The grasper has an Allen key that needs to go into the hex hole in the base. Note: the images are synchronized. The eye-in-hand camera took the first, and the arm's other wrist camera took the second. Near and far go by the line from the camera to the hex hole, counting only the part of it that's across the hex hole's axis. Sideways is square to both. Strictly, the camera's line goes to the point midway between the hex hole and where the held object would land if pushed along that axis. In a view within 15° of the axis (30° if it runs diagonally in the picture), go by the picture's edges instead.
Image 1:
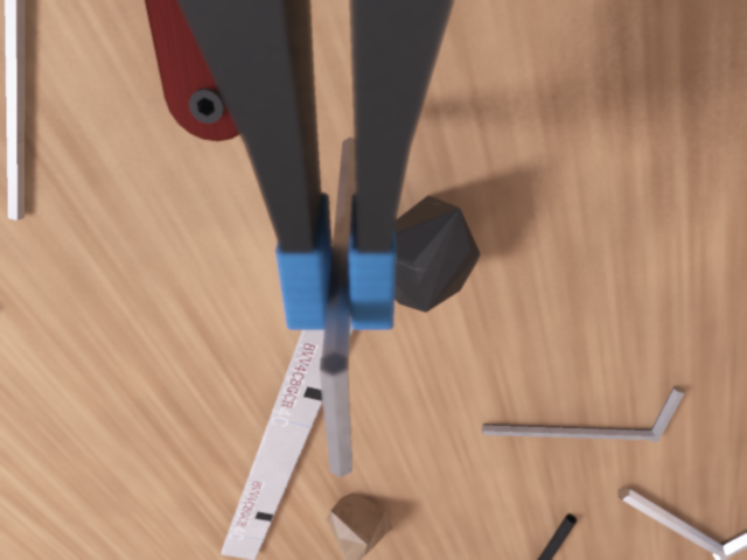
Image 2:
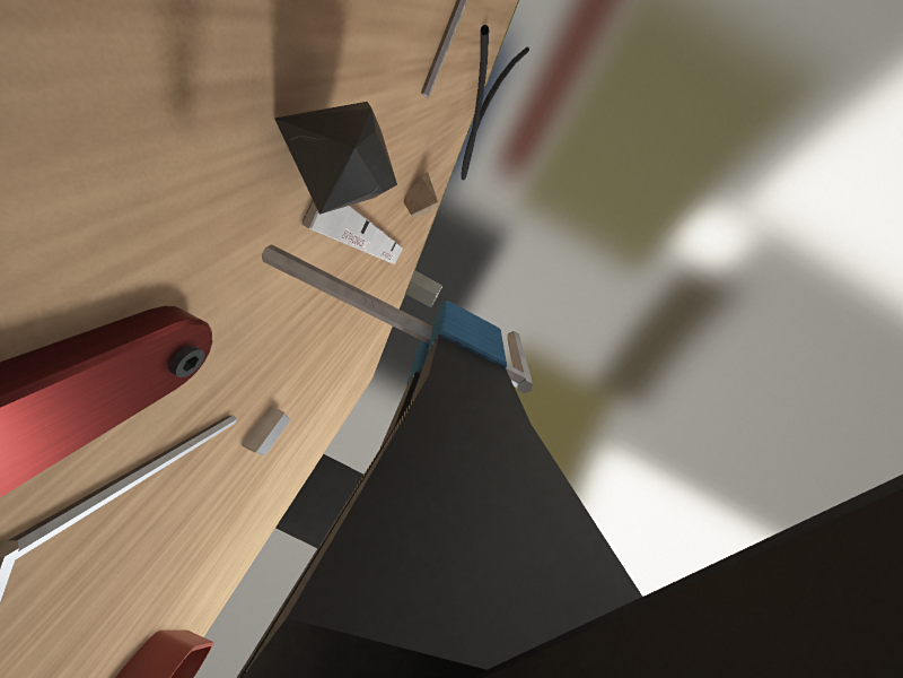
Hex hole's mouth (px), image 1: (205, 106)
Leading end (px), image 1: (350, 144)
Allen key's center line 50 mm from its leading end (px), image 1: (341, 275)
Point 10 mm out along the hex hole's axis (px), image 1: (196, 117)
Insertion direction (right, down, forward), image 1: [-0.04, -0.53, 0.85]
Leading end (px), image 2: (266, 252)
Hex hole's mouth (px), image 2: (190, 363)
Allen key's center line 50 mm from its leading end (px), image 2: (454, 347)
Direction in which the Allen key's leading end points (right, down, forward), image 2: [-0.87, -0.44, -0.21]
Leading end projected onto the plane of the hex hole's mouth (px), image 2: (230, 232)
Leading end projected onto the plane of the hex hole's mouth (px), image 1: (350, 133)

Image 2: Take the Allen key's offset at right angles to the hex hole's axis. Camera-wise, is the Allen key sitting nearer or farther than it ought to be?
nearer

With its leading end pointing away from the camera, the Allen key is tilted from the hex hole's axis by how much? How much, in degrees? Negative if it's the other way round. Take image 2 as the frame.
-8

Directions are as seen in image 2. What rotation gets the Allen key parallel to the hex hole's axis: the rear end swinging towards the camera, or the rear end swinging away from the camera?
Towards

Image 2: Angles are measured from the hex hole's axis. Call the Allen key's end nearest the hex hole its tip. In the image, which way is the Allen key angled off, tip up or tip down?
Tip down

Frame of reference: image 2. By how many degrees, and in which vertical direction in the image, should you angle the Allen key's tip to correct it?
4° up
